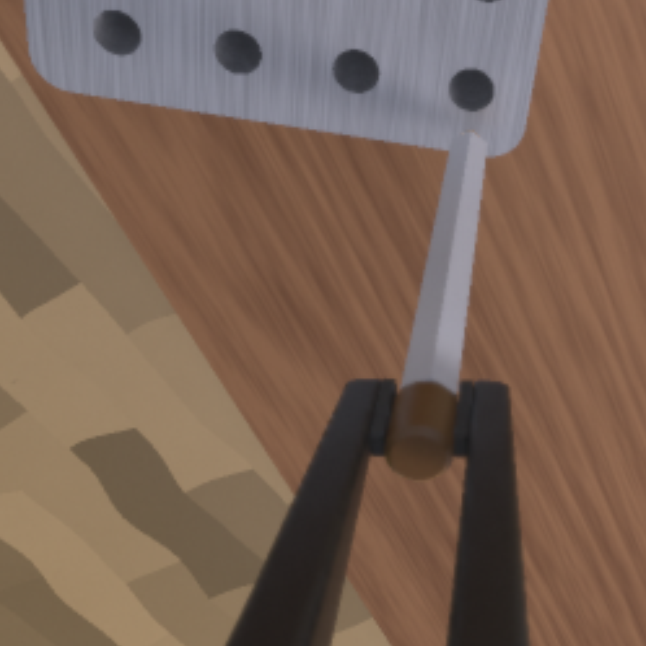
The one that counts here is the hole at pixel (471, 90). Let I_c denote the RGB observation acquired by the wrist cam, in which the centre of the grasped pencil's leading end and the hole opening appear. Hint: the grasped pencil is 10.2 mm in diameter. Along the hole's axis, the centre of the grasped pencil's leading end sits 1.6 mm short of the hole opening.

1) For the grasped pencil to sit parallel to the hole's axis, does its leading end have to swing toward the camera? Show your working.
Leading end at (471, 130)
50 mm back along its center line: (458, 210)
If it were straight, that would be at (458, 229)
The difference has a component of 17.4 px toward the camera
At about 3.94 px/mm, that's 17.4 / 3.94 = 4.4 mm
Its rear end leans asin(4.4 / 50) = 5° that way, so its leading end points away from the camera
Answer: yes

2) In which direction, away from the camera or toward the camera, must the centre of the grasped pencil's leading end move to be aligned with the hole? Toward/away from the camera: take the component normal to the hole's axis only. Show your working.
Leading end at (471, 130), hole at (471, 90)
Gap along the axis ≈ 1.6 mm
Pushed straight in, it lands at (471, 127)
Its miss has a component of 37.3 px away from the camera
Scale that way ≈ 3.56 px/mm
Offset = 37.3 / 3.56 = 10.5 mm
Answer: toward

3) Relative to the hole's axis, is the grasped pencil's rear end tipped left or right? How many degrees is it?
1 degree left

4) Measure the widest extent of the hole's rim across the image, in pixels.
46

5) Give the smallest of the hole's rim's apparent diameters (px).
42

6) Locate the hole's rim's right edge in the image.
(494, 93)

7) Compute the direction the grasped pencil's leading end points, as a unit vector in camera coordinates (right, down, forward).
[-0.02, -0.46, 0.89]

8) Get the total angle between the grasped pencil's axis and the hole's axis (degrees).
5
